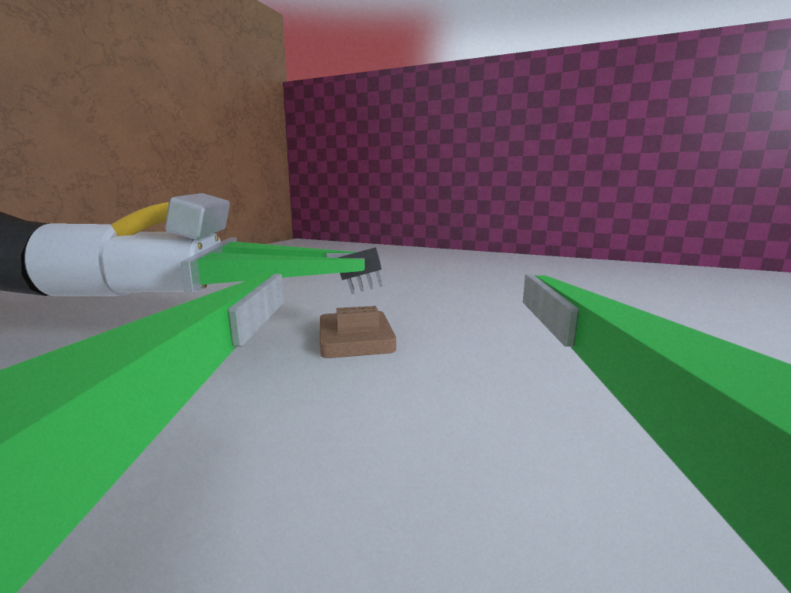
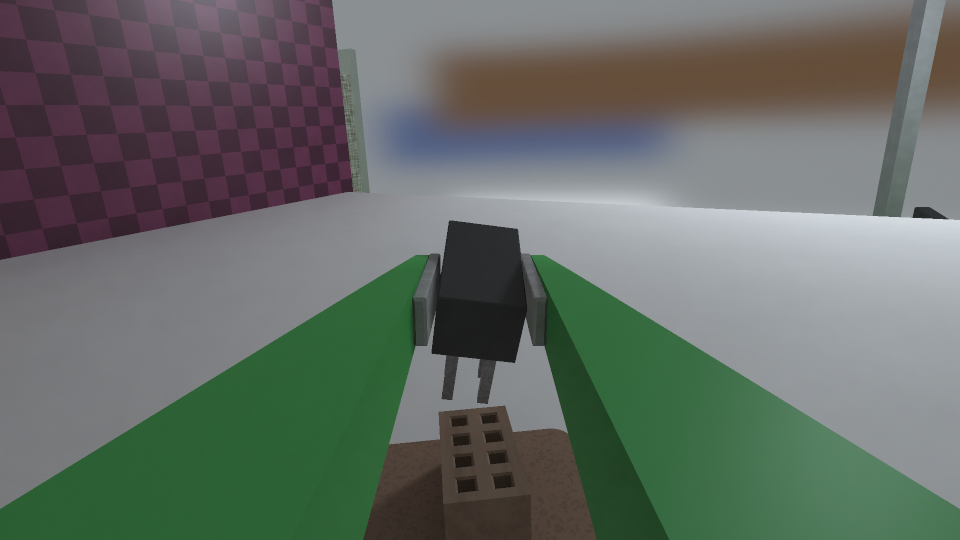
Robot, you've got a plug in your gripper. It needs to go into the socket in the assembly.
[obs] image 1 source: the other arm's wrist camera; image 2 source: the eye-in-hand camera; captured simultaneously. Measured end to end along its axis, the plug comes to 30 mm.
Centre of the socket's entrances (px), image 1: [357, 309]
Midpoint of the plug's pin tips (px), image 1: [366, 287]
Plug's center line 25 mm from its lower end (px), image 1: [358, 260]
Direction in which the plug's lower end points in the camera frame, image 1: [0.23, 0.88, 0.42]
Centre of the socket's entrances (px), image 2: [478, 447]
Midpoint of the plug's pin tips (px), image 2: [466, 361]
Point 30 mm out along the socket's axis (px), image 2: [473, 332]
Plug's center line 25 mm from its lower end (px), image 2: [480, 276]
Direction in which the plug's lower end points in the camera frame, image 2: [-0.13, 0.84, 0.52]
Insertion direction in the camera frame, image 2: [0.04, 0.96, 0.29]
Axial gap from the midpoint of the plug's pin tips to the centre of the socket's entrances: 19 mm
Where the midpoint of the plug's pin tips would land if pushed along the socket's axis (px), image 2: [470, 427]
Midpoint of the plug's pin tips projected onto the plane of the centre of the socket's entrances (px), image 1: [367, 308]
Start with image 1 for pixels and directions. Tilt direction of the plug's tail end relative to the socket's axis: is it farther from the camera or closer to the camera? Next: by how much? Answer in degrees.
Closer, 10°
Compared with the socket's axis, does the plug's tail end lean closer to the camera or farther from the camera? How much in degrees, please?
Closer, 10°
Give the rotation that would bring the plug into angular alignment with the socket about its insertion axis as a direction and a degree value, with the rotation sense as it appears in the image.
anticlockwise 6 deg
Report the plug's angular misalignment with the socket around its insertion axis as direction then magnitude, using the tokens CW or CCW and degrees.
CW 6
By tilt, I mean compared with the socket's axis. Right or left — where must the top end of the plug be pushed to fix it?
It must be pushed to the right.
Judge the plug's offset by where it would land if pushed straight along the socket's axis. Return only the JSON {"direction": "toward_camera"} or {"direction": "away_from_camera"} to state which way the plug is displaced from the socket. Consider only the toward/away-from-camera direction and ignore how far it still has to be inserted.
{"direction": "away_from_camera"}
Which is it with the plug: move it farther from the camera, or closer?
Move it closer to the camera, 2 mm.
